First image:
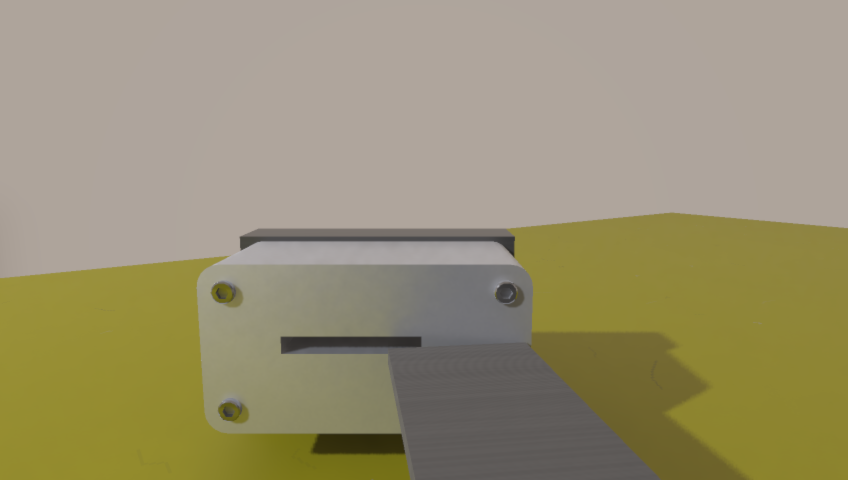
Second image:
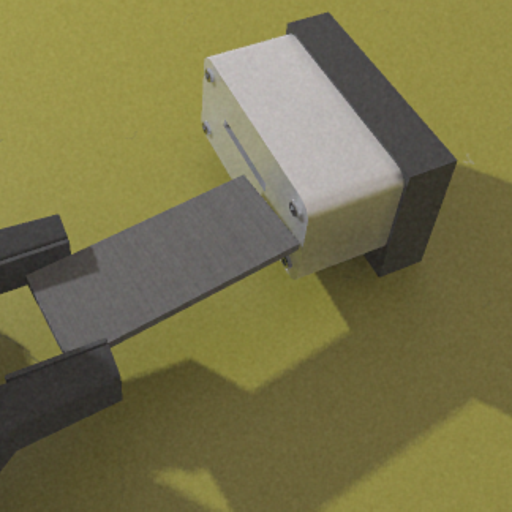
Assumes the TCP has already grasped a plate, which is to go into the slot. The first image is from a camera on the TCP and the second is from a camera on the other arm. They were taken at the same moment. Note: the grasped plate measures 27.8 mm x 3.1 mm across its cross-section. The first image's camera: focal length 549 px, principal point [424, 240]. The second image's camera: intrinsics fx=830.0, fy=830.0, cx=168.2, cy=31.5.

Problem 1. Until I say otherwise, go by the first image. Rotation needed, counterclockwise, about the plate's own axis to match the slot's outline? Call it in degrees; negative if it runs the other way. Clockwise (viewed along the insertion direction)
0
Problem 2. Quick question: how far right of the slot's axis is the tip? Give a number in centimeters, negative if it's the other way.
2.1
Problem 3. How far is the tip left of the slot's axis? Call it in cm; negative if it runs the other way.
-2.1
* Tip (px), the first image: [457, 352]
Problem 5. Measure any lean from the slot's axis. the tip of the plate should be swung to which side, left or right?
right
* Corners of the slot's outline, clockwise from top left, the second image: [224, 118], [266, 184], [264, 192], [223, 126]
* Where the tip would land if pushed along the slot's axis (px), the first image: [457, 348]
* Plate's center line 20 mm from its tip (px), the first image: [481, 393]
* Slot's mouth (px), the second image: [243, 153]
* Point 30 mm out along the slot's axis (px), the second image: [152, 183]
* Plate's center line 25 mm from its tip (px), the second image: [196, 246]
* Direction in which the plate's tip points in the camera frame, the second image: [0.86, -0.32, 0.39]
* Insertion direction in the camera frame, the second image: [0.92, -0.25, 0.29]
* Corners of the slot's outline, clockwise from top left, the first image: [280, 336], [421, 336], [421, 354], [281, 354]
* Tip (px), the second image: [270, 210]
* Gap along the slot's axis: 0.2 cm
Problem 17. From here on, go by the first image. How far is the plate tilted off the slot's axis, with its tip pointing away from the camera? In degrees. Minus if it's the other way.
1
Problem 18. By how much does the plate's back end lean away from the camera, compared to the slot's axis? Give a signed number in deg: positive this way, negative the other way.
-1
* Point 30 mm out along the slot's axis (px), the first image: [324, 413]
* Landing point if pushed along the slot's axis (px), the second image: [276, 208]
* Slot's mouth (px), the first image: [351, 345]
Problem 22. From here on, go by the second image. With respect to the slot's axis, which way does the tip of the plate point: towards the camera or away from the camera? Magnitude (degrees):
5° away
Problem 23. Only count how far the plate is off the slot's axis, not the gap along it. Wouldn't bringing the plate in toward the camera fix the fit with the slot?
No
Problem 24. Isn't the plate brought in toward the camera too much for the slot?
Yes
